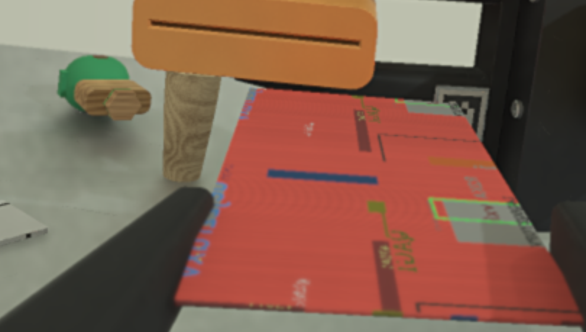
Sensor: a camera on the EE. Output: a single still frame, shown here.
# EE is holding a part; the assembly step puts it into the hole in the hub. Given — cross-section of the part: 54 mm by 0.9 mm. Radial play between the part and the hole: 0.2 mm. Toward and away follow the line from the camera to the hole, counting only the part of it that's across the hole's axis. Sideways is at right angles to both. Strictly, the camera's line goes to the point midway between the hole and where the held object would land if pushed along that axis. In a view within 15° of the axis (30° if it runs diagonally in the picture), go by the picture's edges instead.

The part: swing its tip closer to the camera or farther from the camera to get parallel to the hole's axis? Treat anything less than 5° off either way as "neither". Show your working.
Tip at (354, 97)
50 mm back along its center line: (368, 185)
If it were straight, that would be at (348, 178)
The difference has a component of 0.6 px farther from the camera
At about 5.16 px/mm, that's 0.6 / 5.16 = 0.1 mm
Its rear end leans asin(0.1 / 50) = 0° that way
Answer: neither

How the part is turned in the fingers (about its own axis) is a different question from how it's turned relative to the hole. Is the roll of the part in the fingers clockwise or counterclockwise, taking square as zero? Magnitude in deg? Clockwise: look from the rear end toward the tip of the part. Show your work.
Across its tip, its midline runs from (255, 89) to (451, 104)
Square in the fingers, that would run from (254, 97) to (452, 96)
So it's rolled about 5° clockwise
Answer: 5° clockwise

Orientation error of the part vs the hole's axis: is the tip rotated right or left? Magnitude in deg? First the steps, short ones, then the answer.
Tip at (354, 97)
50 mm back along its center line: (368, 185)
If it were straight, that would be at (348, 178)
The difference has a component of 20.7 px right
At about 5.44 px/mm, that's 20.7 / 5.44 = 3.8 mm
Its rear end leans asin(3.8 / 50) = 4° that way, so its tip points left
Answer: 4° left

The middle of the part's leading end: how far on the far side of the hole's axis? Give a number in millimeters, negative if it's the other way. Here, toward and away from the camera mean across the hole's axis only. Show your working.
Tip at (354, 97), hole at (254, 34)
Gap along the axis ≈ 2.1 mm
Pushed straight in, it lands at (354, 94)
Its miss has a component of 20.7 px farther from the camera
Scale that way ≈ 3.72 px/mm
Offset = 20.7 / 3.72 = 5.6 mm
Answer: 5.6

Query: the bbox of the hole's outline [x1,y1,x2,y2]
[153, 21, 355, 46]

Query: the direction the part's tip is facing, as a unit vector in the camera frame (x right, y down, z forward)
[-0.05, -0.22, 0.97]
